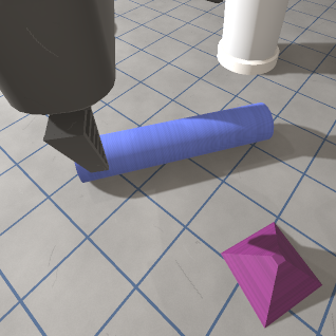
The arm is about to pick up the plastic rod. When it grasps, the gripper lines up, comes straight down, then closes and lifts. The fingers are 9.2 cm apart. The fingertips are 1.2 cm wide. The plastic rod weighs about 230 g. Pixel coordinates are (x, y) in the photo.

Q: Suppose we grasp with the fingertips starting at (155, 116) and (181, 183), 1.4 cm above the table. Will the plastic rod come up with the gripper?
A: Yes.
